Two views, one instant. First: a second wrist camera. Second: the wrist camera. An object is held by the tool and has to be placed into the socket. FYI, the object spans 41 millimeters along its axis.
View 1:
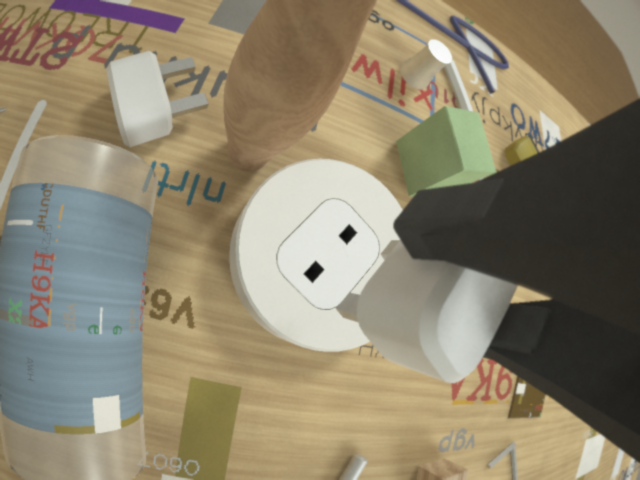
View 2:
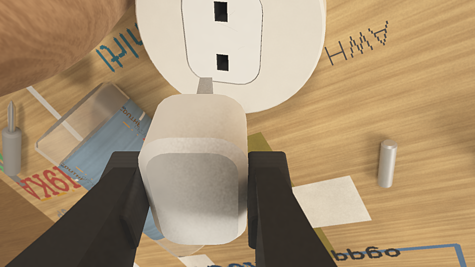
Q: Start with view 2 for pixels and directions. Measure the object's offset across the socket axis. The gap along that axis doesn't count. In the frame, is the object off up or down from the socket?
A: down

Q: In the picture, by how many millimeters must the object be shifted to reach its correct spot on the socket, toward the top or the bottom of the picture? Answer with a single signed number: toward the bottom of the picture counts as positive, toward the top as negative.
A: -12.3 mm

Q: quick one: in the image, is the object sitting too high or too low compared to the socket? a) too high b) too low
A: b

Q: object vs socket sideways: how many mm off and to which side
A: 5.5 mm, right

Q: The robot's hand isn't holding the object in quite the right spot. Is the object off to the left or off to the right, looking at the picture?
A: It's off to the right.

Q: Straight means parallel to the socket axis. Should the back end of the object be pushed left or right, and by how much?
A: Left, 14°
